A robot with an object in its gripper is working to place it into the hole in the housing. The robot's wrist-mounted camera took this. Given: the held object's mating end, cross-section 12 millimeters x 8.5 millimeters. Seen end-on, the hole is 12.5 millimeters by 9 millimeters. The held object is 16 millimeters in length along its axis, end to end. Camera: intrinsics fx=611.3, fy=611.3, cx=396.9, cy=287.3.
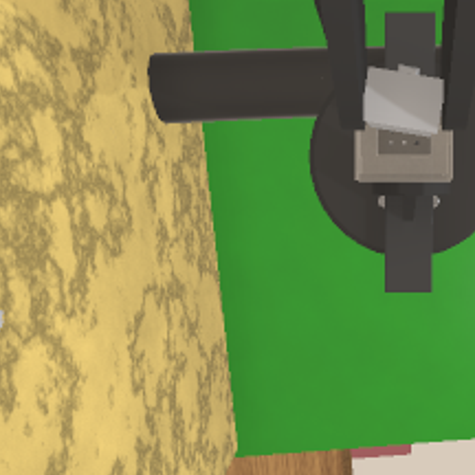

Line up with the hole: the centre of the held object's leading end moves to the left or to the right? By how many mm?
right, 0.1 mm

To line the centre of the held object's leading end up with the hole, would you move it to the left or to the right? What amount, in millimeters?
right, 0.1 mm

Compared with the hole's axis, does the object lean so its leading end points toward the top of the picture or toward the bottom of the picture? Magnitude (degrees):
up, 1°

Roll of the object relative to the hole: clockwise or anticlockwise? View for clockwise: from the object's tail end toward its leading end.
clockwise

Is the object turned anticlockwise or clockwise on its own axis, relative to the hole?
clockwise

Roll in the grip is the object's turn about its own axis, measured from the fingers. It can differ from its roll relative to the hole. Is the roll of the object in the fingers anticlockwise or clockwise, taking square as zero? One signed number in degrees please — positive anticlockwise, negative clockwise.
-9

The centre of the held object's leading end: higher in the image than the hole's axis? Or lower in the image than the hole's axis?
higher

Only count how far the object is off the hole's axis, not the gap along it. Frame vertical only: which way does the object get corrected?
Toward the bottom
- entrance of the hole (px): [404, 135]
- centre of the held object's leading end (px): [403, 110]
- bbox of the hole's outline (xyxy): [376, 114, 431, 155]
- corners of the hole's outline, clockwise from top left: [376, 114], [431, 114], [431, 155], [376, 155]
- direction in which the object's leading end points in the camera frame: [0.01, -0.18, 0.98]
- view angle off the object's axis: 6°
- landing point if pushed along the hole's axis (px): [403, 121]
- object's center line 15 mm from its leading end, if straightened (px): [403, 99]
